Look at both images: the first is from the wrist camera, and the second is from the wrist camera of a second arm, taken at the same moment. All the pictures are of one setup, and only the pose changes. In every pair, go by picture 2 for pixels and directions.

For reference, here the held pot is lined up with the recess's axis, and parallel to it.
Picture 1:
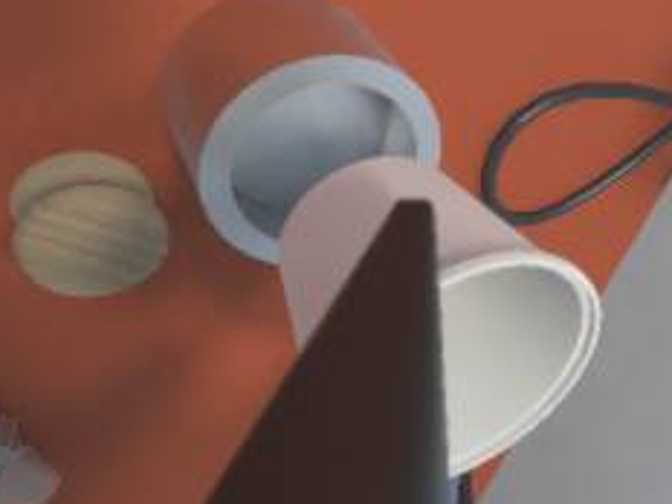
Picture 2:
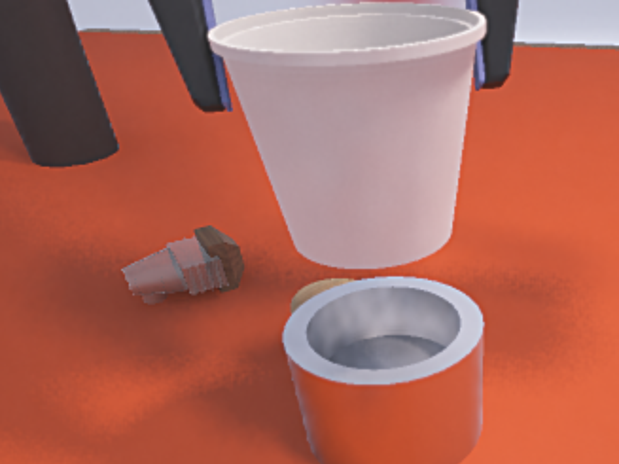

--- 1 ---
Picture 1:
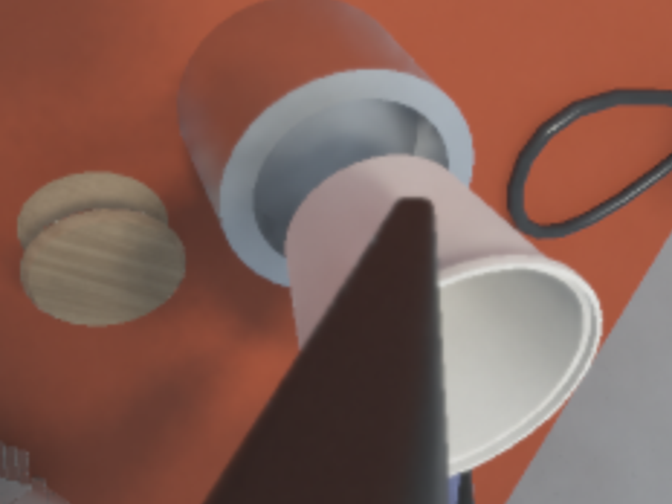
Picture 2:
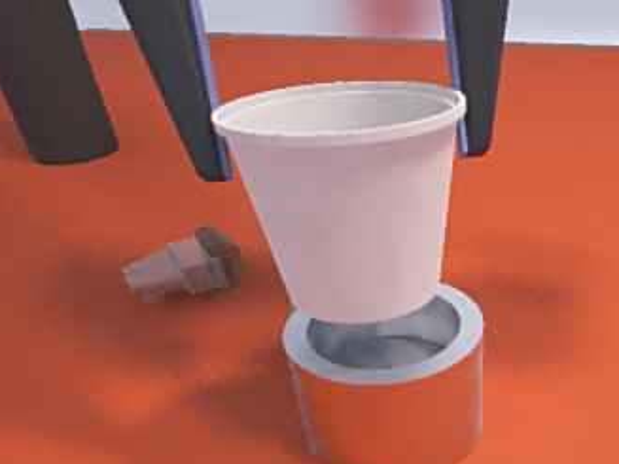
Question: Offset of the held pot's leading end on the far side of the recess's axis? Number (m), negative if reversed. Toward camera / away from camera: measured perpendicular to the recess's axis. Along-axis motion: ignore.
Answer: -0.0001

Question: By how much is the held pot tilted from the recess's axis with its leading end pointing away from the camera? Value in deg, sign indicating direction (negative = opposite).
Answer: -3
